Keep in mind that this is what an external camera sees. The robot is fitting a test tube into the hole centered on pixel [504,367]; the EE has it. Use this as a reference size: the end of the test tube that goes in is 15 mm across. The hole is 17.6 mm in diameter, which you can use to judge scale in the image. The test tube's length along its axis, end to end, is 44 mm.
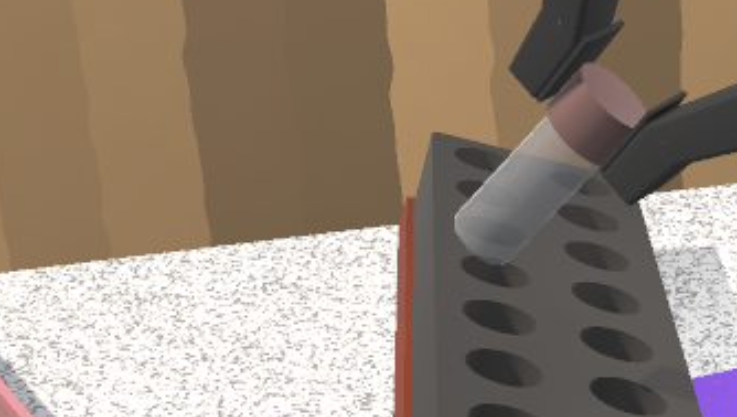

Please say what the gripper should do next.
Swing the test tube's back end 25° left and 10° farther from the camera, pivoting on its tip. Move the test tube 12.5 mm right and 13.9 mm closer to the camera. Then guide it straight in.
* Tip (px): (479, 240)
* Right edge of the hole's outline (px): (544, 379)
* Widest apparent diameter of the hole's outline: 83 px
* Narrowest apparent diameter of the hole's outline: 32 px
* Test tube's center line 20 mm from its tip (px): (538, 177)
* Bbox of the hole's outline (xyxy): [464, 348, 544, 387]
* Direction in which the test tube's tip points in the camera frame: [-0.62, 0.58, 0.53]
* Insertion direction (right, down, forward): [-0.26, 0.85, 0.46]
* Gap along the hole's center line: 20.8 mm
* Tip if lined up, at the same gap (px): (530, 279)
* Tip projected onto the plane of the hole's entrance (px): (455, 327)
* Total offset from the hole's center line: 18.7 mm
